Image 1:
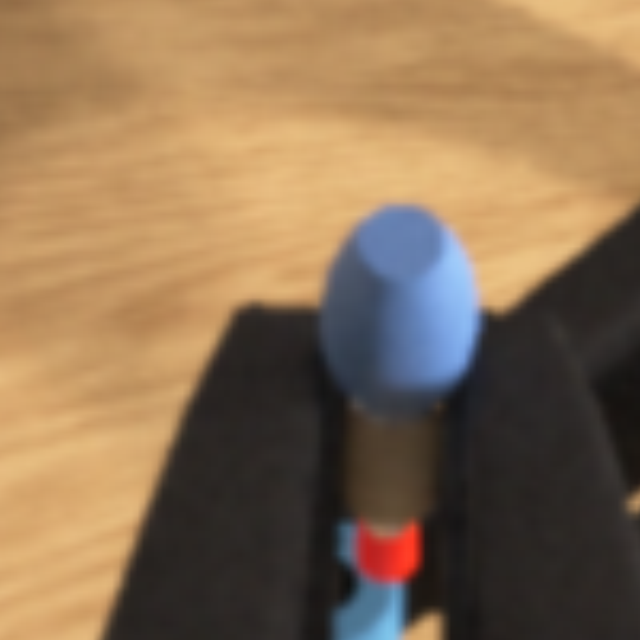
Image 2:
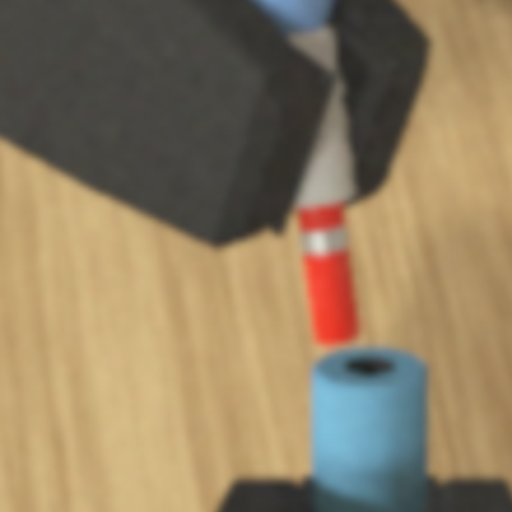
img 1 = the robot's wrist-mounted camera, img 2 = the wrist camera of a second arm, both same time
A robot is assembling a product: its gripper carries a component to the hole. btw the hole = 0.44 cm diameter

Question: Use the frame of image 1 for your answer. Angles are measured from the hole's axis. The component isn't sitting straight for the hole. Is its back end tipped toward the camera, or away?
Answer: Toward
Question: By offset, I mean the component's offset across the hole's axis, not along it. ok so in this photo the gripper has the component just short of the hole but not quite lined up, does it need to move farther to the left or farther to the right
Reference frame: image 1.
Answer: farther to the left
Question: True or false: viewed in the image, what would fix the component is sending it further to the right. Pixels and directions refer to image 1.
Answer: False
